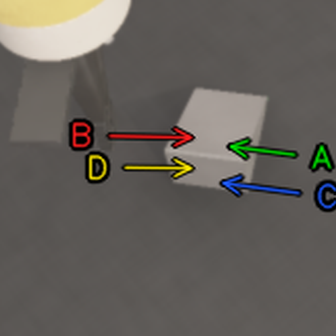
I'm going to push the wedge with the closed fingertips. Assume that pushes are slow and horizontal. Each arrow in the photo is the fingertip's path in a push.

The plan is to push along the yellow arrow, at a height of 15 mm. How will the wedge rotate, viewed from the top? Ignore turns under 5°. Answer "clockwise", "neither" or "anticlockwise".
anticlockwise
